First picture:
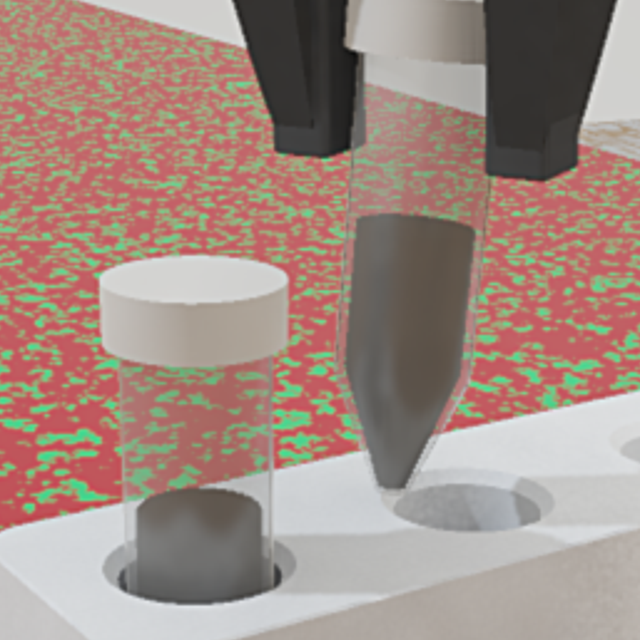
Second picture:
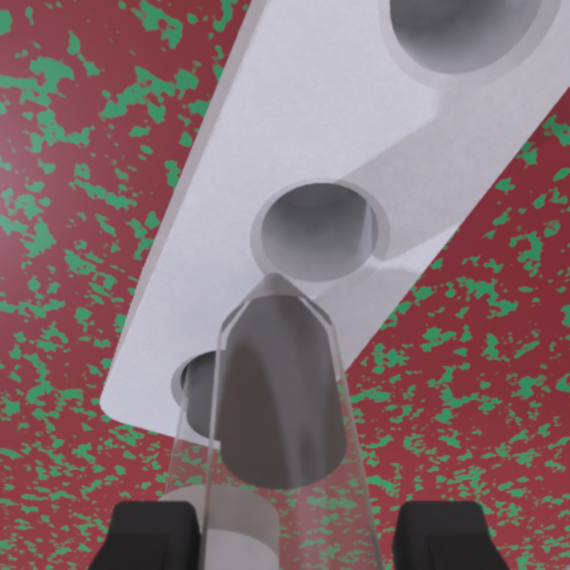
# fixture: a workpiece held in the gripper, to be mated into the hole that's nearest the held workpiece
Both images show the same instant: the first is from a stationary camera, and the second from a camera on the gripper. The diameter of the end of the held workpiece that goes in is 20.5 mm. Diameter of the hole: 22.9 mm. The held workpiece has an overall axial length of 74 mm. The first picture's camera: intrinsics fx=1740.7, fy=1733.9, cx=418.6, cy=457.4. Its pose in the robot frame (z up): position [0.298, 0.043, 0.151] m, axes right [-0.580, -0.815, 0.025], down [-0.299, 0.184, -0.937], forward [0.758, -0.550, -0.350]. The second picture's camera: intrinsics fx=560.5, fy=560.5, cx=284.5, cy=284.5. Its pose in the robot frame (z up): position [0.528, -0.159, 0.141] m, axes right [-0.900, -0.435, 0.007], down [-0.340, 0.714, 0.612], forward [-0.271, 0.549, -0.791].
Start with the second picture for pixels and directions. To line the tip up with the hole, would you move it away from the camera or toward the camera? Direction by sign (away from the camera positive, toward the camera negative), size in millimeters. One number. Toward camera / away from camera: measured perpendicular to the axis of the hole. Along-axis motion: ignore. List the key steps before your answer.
The second picture: tip at (274, 283), hole at (320, 241)
The first picture: tip at (391, 490), hole at (467, 498)
Let g be the gap along the axis, d the offset away from the second picture's camera, and s the offset to the right in the second picture
s ≈ -9.3 mm
In the second picture it looks 7.3 mm out along the axis: 0.55 g + 0.83 d + 0.06 s = 7.3
In the first picture it looks 0.8 mm out along the axis: 0.93 g - 0.34 d - 0.15 s = 0.8
Solving: g = 2.3 mm, d = 8.0 mm
Answer: -8.0

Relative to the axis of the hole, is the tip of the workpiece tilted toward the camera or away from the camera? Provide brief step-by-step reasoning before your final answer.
If it were straight, the workpiece would be seen about 38° from end-on
It's seen about 34° from end-on
Its rear end leans 38 - 34 = 4° toward the camera, so its tip points away from the camera
Answer: Away

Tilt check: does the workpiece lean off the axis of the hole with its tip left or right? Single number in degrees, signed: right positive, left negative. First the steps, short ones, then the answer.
Tip at (274, 283)
50 mm back along its center line: (287, 509)
If it were straight, that would be at (270, 524)
The difference has a component of 17.9 px right
At about 8.01 px/mm, that's 17.9 / 8.01 = 2.2 mm
Its rear end leans asin(2.2 / 50) = 3° that way, so its tip points left
Answer: -3

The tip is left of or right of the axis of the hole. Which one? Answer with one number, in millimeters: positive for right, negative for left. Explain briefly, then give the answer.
Tip at (274, 283), hole at (320, 241)
Gap along the axis ≈ 2.3 mm
Pushed straight in, it lands at (274, 276)
Its miss has a component of 47.3 px left
Scale that way ≈ 5.11 px/mm
Offset = 47.3 / 5.11 = 9.3 mm
Answer: -9.3
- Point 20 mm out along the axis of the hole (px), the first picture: (472, 375)
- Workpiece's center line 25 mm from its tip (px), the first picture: (406, 331)
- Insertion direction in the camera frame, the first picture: [-0.03, 0.94, 0.35]
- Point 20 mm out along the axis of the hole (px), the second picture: (327, 308)
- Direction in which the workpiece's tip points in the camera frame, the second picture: [-0.05, -0.56, 0.83]
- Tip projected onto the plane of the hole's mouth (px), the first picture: (390, 504)

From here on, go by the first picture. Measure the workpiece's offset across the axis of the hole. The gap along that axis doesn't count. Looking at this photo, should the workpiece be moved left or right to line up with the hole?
It should be moved right.

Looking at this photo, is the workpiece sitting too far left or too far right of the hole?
It's sitting too far left.

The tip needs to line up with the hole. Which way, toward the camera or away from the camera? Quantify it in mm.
3.3 mm away

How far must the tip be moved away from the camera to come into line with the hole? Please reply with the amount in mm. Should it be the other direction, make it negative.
+3.3
